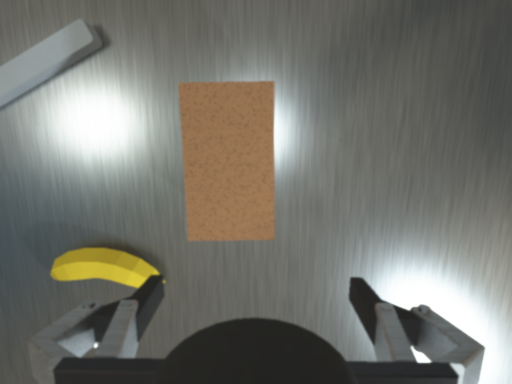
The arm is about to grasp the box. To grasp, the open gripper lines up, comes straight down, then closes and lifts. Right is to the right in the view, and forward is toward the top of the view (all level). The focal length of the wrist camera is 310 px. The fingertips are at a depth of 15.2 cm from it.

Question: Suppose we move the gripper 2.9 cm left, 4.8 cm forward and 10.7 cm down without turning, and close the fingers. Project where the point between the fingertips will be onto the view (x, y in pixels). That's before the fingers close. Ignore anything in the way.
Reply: (220, 162)

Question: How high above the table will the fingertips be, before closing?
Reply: 6.0 cm

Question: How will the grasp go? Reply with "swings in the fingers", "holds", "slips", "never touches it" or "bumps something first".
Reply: holds
